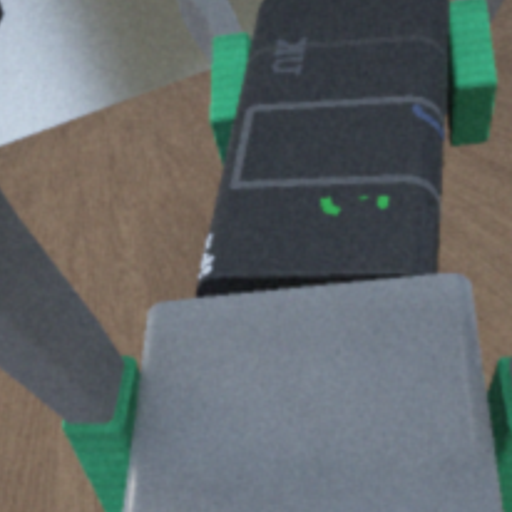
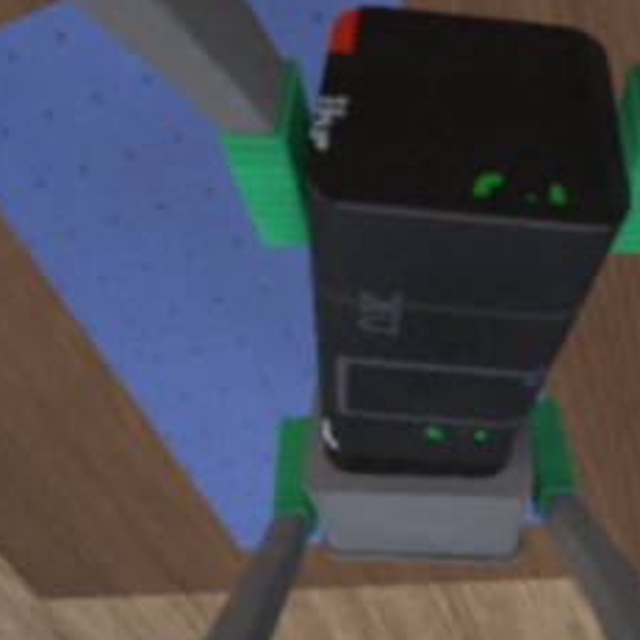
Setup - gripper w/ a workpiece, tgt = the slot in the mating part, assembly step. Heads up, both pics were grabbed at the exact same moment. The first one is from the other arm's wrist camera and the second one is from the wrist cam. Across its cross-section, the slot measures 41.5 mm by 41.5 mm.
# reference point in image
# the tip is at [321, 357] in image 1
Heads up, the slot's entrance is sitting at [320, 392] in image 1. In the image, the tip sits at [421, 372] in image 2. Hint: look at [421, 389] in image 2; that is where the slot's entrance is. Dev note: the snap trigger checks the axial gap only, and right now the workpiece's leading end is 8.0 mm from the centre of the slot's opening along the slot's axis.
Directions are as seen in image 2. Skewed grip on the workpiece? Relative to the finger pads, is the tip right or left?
left
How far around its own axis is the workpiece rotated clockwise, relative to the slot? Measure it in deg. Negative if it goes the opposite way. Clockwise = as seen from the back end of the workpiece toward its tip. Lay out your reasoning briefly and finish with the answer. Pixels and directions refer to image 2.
Across its tip, its midline runs from [329, 364] to [512, 379]
Matched to the slot, that would run from [329, 364] to [512, 379]
So it's rolled about 0°
=> 0
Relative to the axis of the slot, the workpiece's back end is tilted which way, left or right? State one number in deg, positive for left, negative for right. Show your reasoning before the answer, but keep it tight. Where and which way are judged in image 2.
Tip at [421, 372]
50 mm back along its center line: [447, 230]
If it were straight, that would be at [413, 223]
The difference has a component of 34.2 px right
At about 6.05 px/mm, that's 34.2 / 6.05 = 5.7 mm
Its back end leans asin(5.7 / 50) = 7° that way, so its tip points left
=> -7
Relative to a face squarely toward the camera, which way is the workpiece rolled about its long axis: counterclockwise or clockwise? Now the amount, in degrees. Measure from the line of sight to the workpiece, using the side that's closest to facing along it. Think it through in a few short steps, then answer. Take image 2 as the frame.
Across its tip, its midline runs from [329, 364] to [512, 379]
Square to the camera, that would run from [331, 355] to [512, 389]
So it's rolled about 7° counterclockwise
=> counterclockwise, 7 degrees
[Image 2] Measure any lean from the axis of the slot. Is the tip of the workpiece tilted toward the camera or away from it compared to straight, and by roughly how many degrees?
Away from the camera, 2°
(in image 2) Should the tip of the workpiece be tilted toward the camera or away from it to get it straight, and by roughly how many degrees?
Toward the camera, 2°
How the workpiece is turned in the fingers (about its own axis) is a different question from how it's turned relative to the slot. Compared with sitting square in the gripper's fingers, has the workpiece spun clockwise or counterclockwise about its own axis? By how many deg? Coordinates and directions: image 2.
0 degrees
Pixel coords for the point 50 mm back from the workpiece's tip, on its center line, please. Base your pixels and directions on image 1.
[345, 169]
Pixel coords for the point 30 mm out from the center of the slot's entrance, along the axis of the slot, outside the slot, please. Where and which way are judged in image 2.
[417, 317]
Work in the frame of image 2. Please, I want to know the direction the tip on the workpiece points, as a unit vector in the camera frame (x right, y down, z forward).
[-0.09, 0.58, 0.81]
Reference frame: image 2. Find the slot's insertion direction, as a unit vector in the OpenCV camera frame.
[0.02, 0.60, 0.80]
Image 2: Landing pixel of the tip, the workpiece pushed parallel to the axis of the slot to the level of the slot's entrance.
[422, 389]
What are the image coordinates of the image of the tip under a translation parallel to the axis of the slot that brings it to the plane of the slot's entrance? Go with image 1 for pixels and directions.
[322, 392]
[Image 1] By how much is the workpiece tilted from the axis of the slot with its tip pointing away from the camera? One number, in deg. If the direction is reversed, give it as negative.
2
